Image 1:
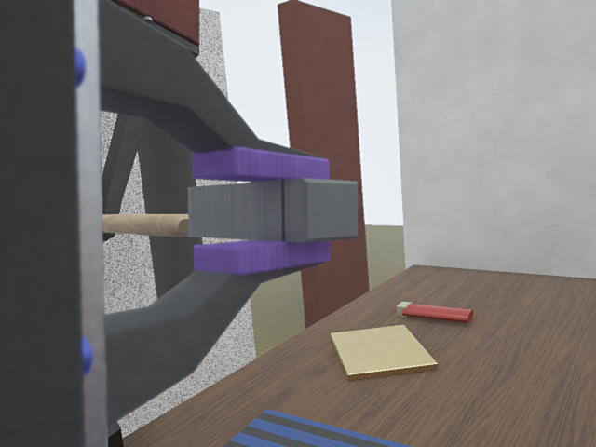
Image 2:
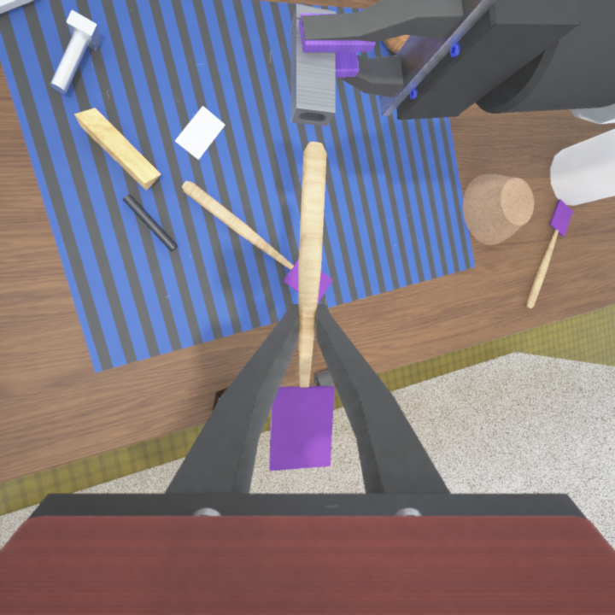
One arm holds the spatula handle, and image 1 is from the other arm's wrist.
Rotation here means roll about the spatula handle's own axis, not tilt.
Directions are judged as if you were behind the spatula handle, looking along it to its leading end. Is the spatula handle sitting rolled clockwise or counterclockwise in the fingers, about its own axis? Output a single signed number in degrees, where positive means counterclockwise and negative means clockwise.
-13
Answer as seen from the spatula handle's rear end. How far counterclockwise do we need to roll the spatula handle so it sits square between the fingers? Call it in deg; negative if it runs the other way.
+13
